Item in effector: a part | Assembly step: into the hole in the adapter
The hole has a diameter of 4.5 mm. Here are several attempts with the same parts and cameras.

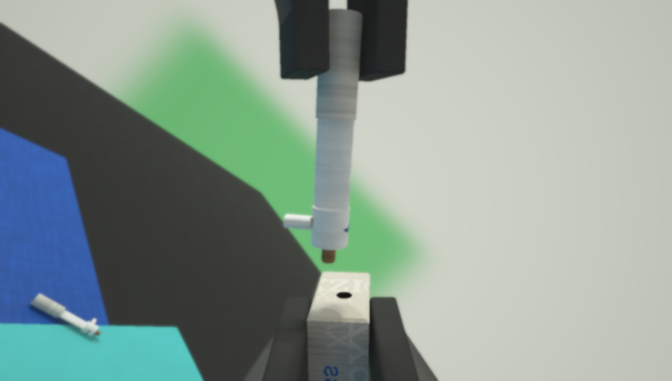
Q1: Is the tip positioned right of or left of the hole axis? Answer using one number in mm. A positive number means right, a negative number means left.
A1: -4.6
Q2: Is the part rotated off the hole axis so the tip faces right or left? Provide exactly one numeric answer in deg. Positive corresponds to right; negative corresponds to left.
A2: -3
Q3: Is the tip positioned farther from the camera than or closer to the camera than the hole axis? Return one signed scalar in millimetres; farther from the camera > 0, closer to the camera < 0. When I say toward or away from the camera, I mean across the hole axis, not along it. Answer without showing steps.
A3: -1.9
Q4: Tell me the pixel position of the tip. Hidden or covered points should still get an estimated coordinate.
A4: (328, 261)

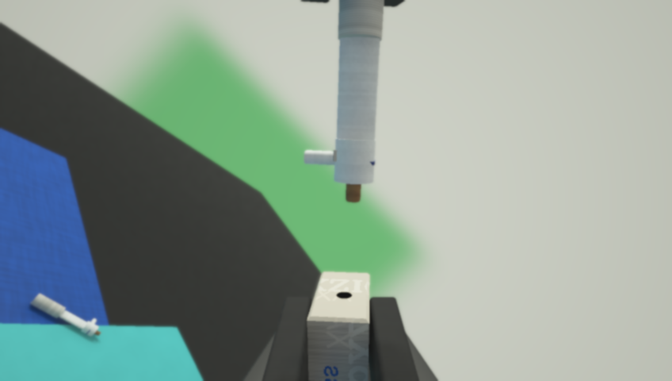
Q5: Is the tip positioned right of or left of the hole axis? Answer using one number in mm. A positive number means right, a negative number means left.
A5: 2.2
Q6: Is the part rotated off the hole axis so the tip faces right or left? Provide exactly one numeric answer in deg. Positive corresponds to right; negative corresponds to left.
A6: -2
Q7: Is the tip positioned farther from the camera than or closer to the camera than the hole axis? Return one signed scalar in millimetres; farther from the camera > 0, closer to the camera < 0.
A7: -7.1
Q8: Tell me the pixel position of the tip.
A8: (352, 201)

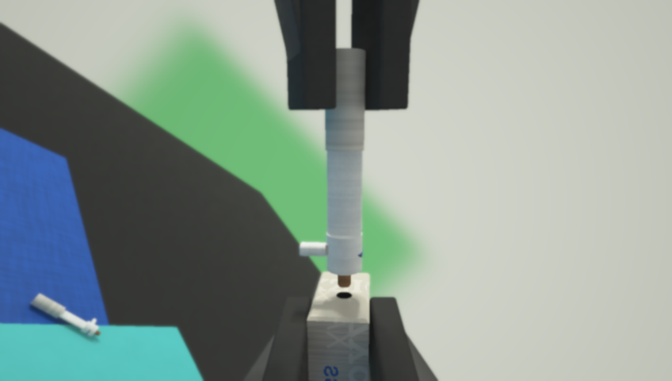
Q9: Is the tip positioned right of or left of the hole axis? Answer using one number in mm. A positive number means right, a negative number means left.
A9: 0.0
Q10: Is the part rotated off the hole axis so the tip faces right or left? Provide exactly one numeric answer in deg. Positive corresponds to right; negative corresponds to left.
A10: 0
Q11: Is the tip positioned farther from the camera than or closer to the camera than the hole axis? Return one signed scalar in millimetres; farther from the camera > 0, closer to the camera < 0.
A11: 0.0
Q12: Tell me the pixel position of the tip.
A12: (344, 285)

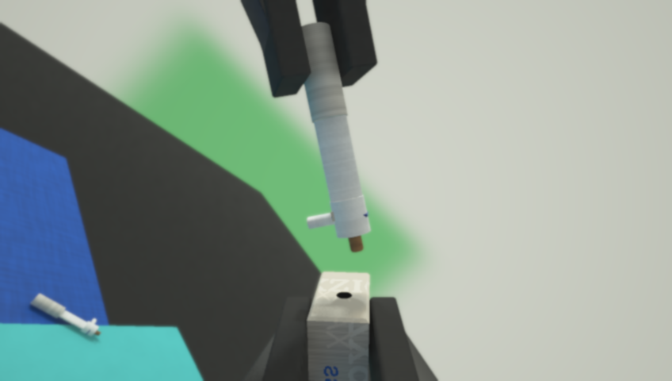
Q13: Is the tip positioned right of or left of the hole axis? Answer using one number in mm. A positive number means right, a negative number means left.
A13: 3.8
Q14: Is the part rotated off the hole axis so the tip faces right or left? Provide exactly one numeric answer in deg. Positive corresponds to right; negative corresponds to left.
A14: 12
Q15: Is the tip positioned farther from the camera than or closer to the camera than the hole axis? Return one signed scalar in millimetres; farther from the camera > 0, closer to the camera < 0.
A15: 3.8
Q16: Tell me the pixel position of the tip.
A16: (357, 250)

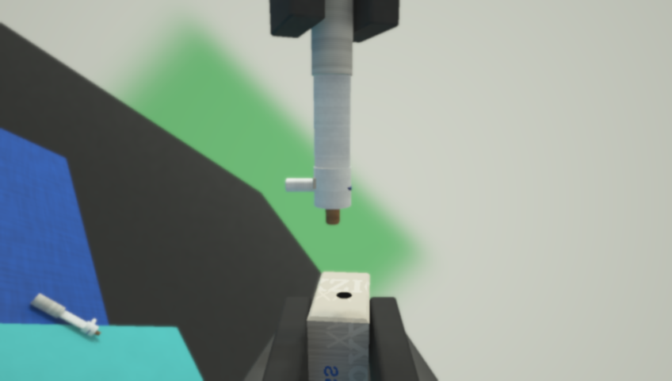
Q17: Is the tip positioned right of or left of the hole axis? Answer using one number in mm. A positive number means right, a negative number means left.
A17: -3.3
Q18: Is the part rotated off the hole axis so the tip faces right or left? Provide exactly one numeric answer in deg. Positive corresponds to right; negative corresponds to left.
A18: 0
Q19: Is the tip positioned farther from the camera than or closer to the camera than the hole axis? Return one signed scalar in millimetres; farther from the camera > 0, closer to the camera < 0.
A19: -0.9
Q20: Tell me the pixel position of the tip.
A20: (332, 223)

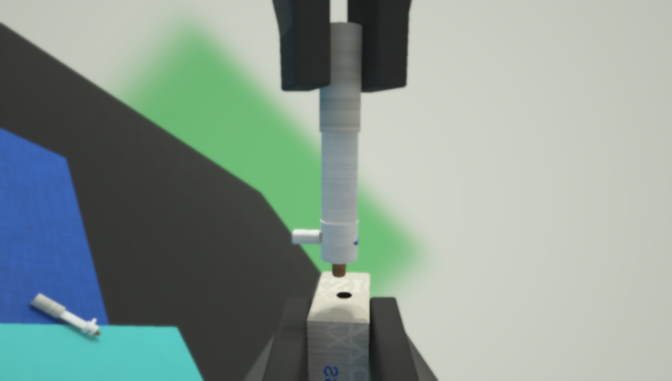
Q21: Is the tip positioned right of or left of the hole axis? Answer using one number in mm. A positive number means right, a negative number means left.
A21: -1.5
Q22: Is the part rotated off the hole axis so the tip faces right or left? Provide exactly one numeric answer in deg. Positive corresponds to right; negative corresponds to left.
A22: 0
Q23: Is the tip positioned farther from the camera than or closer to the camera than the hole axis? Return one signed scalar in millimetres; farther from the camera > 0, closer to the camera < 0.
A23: -4.0
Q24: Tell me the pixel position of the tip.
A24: (338, 275)

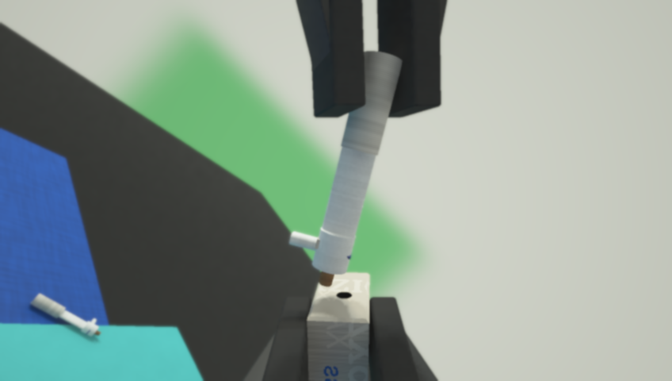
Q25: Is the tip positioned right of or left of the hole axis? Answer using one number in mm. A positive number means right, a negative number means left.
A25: -5.5
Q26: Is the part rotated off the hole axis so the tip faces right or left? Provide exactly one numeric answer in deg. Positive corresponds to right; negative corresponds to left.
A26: -14
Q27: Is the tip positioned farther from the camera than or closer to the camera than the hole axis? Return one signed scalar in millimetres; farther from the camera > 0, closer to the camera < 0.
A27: -1.2
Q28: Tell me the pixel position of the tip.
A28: (325, 284)
